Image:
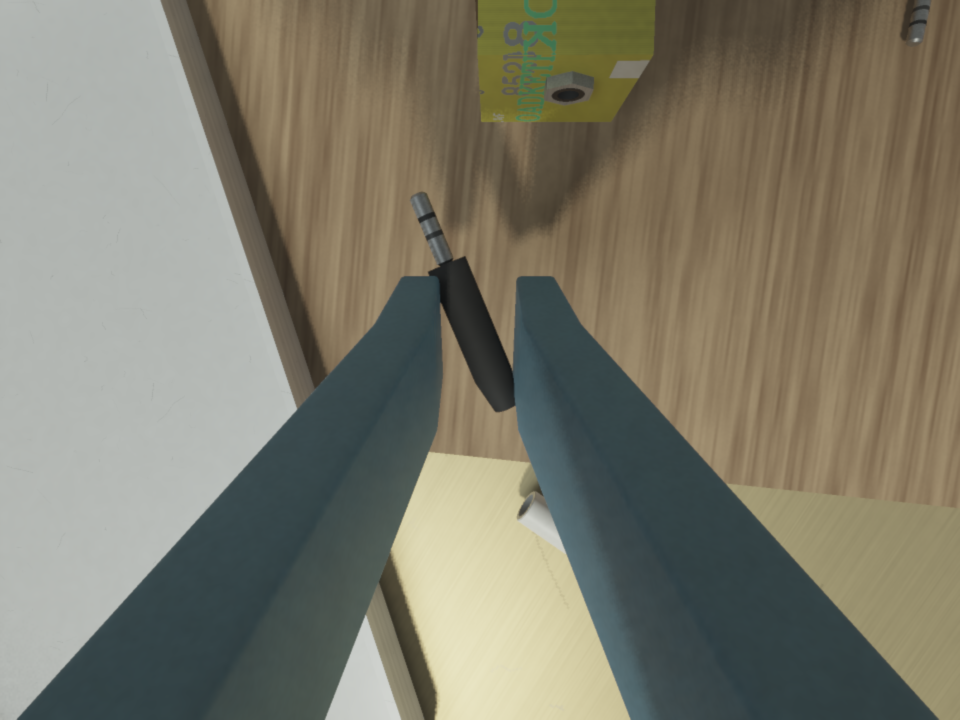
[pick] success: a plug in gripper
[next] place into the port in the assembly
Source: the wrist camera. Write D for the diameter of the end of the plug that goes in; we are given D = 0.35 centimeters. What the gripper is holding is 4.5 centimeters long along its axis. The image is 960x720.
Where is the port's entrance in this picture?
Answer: (568, 95)
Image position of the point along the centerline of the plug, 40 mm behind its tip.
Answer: (497, 385)
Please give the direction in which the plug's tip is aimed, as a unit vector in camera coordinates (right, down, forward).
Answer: [-0.38, -0.91, -0.15]
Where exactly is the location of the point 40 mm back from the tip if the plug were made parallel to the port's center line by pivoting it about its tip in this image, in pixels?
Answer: (417, 404)
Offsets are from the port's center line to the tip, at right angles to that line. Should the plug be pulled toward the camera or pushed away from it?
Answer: pushed
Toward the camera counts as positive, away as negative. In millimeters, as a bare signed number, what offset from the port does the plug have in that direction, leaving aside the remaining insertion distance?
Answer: 7.9
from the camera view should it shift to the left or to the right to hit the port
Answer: to the right
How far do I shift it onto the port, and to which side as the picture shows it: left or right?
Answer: 28.9 mm to the right
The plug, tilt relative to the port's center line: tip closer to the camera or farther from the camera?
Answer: closer
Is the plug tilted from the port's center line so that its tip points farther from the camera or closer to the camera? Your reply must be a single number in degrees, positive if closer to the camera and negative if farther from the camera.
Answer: 6
